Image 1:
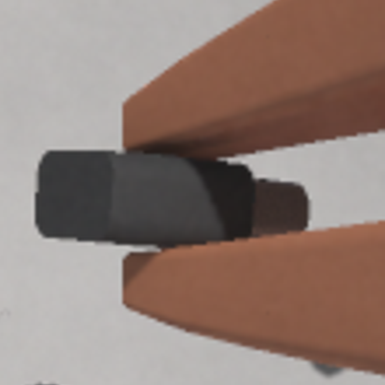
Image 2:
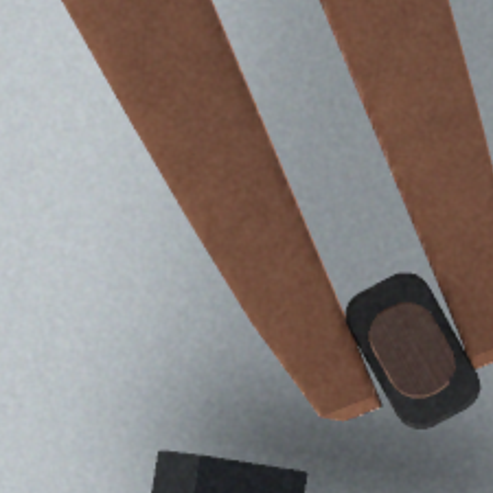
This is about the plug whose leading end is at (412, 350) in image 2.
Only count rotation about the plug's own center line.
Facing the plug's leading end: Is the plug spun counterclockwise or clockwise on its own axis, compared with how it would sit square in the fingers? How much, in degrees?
counterclockwise, 6 degrees
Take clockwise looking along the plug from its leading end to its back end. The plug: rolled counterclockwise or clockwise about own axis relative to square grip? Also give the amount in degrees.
counterclockwise, 6 degrees
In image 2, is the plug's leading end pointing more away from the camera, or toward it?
toward
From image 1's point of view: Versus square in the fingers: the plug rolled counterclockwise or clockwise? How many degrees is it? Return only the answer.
clockwise, 6 degrees
